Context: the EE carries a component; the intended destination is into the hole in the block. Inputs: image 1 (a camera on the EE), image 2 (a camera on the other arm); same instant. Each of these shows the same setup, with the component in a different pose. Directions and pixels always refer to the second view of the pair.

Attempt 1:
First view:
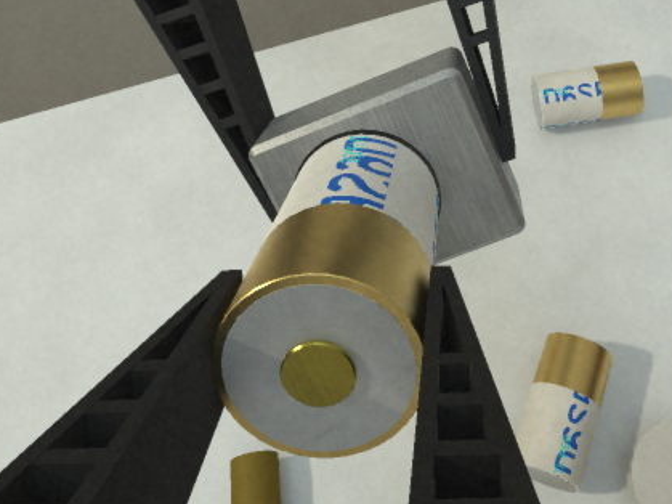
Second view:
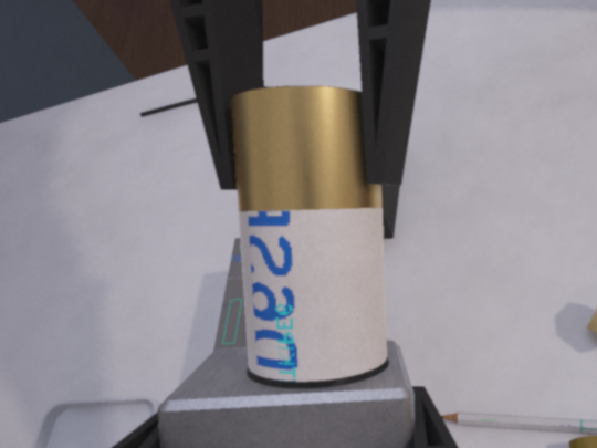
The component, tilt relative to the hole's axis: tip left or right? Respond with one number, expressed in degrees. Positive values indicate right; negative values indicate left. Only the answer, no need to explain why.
0

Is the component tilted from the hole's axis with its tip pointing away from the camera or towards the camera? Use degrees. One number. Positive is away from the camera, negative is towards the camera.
0

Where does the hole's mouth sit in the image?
(319, 364)

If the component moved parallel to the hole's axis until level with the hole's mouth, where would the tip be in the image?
(319, 364)

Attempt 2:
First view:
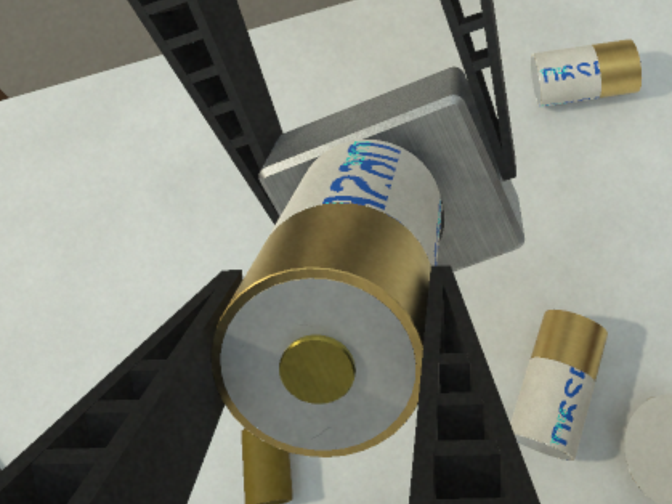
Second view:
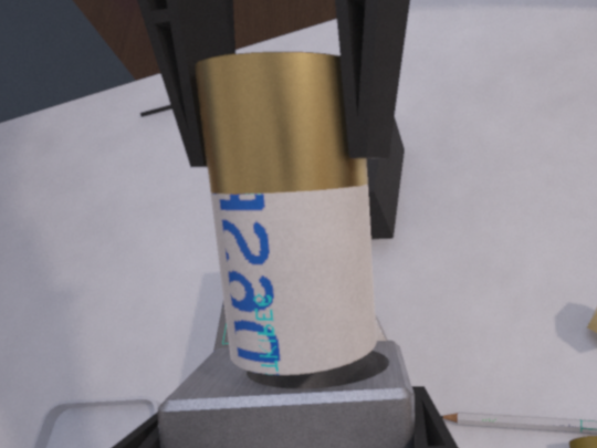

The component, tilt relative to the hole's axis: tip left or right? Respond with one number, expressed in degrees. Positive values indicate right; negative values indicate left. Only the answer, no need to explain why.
2

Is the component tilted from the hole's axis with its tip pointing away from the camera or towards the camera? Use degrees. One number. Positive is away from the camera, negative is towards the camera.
5

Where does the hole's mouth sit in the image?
(319, 364)

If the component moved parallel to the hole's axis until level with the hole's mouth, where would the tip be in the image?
(306, 372)

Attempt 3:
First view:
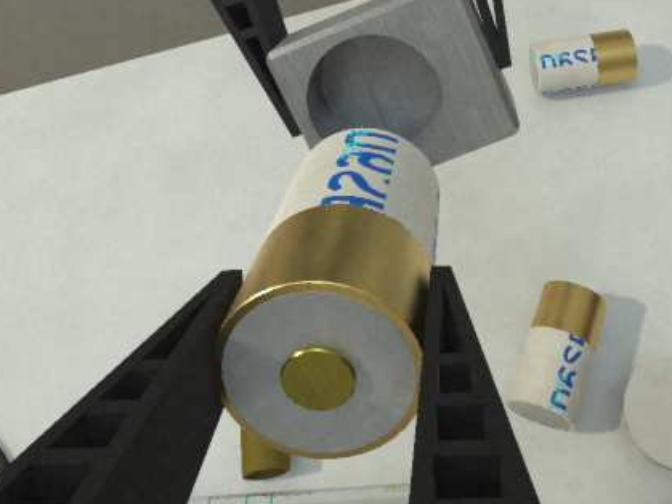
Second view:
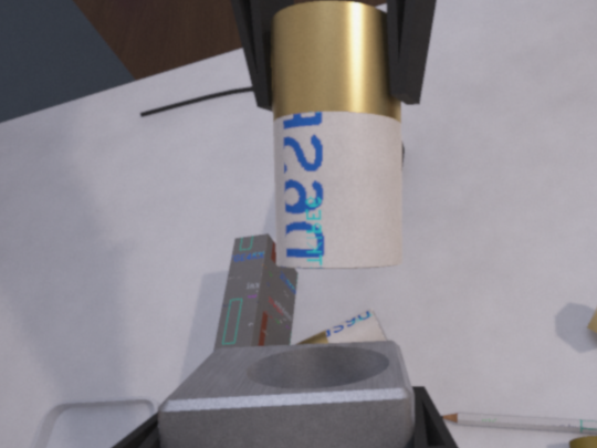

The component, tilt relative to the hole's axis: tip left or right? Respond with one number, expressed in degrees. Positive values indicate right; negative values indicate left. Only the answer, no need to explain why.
-2

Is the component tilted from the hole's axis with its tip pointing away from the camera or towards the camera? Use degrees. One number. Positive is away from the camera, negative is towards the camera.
-2

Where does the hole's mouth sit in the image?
(319, 364)

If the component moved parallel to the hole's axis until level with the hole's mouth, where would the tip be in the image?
(343, 348)

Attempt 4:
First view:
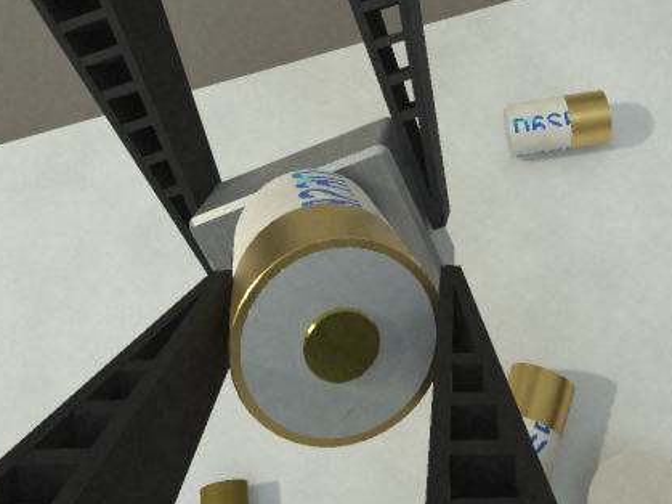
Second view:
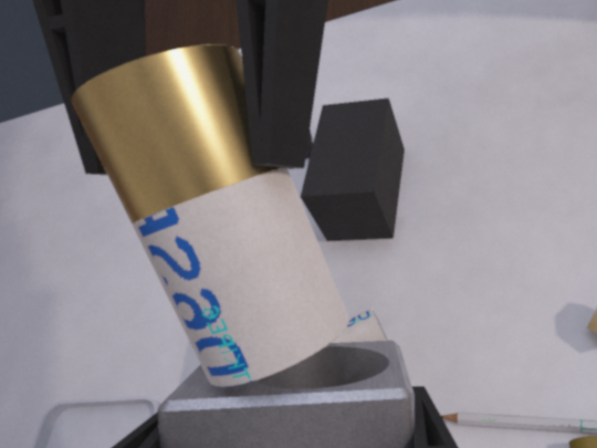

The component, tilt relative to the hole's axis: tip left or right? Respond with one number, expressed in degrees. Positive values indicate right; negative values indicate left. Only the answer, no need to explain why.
20

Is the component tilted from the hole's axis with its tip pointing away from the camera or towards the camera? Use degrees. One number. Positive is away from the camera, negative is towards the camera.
3

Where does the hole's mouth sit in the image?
(319, 364)

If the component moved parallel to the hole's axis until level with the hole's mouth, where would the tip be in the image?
(282, 377)

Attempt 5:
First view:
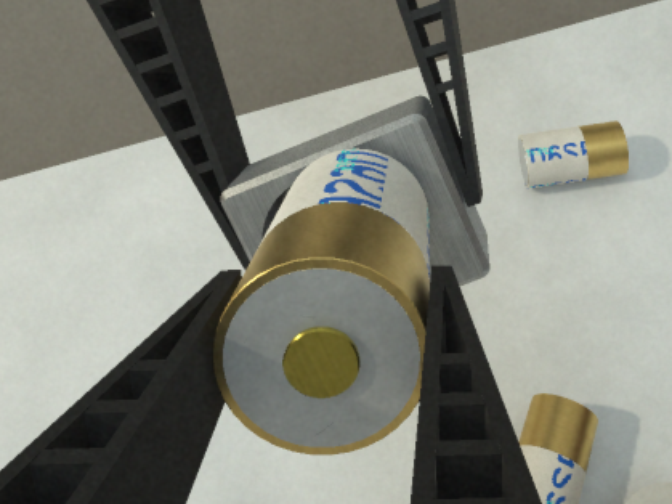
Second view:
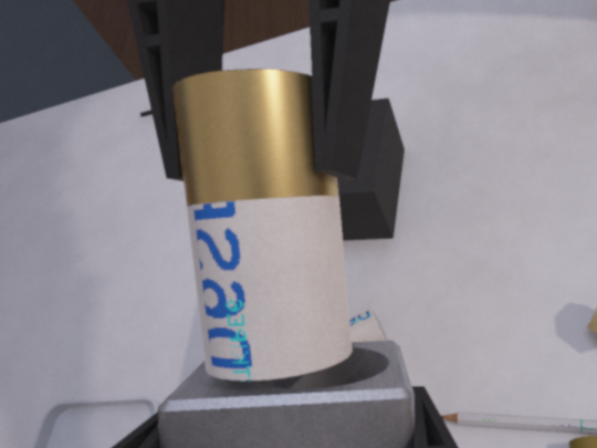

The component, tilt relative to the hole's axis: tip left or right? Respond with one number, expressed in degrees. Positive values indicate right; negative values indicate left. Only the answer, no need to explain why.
2

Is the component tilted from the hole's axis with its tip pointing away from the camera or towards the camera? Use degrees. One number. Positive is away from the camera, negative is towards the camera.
-1

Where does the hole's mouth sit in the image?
(319, 364)

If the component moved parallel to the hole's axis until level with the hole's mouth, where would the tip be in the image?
(281, 372)

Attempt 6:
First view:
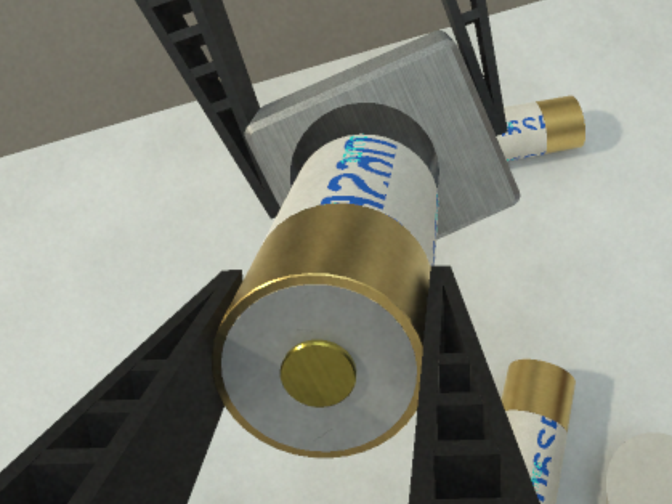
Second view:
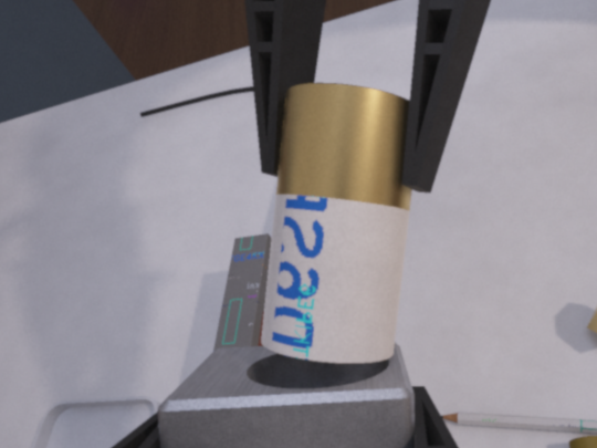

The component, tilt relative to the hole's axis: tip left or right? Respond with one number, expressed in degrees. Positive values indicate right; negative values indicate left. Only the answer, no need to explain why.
-9

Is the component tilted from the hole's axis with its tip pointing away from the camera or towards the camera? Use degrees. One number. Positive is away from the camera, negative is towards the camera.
-2

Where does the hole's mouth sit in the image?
(319, 364)

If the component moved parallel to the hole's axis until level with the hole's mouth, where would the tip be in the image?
(328, 358)
